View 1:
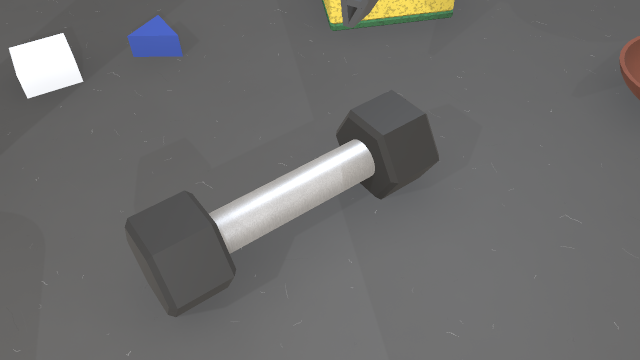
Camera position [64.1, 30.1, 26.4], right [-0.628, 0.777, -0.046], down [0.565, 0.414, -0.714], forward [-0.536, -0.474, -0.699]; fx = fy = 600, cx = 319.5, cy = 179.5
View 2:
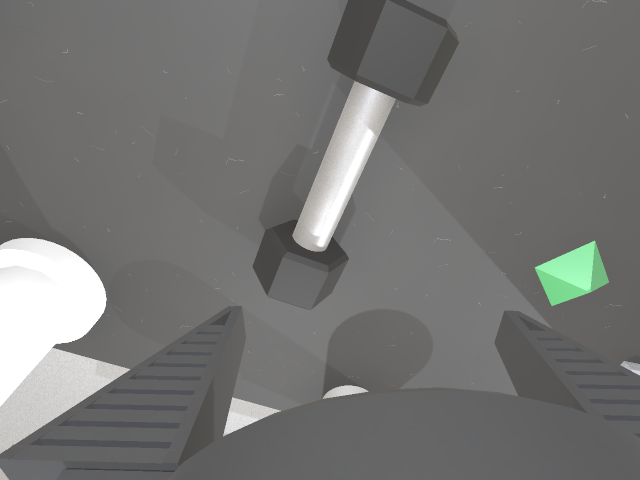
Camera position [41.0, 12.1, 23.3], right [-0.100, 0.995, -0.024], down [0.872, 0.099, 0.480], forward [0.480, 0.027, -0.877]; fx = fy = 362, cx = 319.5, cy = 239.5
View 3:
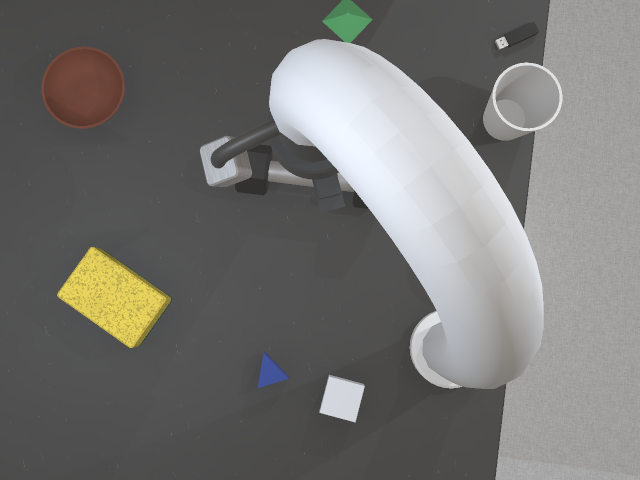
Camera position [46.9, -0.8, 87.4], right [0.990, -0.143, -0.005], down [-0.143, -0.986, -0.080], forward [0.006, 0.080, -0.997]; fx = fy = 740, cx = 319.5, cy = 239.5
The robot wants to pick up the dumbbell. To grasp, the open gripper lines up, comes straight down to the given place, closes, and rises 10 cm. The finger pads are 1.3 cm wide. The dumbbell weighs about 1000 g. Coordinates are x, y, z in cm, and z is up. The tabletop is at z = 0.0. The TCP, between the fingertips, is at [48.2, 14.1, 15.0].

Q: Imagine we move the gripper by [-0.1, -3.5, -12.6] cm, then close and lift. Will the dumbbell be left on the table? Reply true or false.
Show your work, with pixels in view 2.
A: Open fingertips: [228, 173] and [355, 174]
Their height above the table: 2.4 cm
Way in: a finger hits the dumbbell at [357, 169].
Answer: true

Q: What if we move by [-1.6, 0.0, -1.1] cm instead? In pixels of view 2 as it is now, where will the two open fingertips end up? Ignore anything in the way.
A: [251, 257] and [503, 261]

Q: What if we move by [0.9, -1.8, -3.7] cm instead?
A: [218, 272] and [408, 275]

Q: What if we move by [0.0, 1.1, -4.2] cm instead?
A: [291, 254] and [481, 256]
